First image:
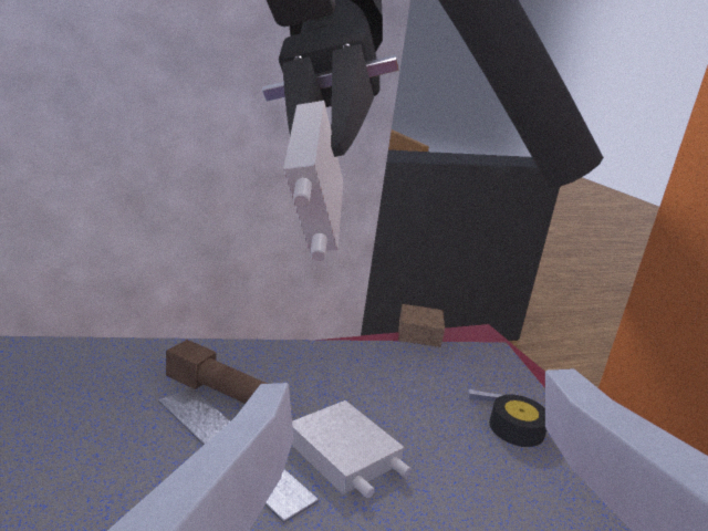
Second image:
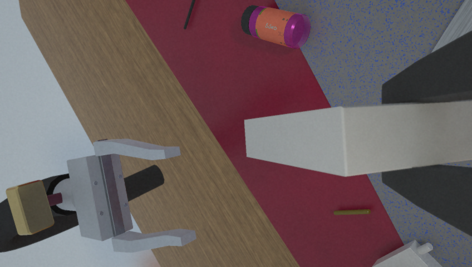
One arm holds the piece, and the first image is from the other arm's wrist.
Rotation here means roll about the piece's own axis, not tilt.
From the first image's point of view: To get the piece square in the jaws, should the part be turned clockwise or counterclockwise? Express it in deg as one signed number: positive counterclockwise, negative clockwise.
4.0
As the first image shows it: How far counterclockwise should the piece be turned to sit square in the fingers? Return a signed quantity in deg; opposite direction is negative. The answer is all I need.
4.0
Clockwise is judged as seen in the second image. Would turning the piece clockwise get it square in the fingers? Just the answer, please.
yes
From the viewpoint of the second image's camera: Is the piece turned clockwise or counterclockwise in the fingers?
counterclockwise
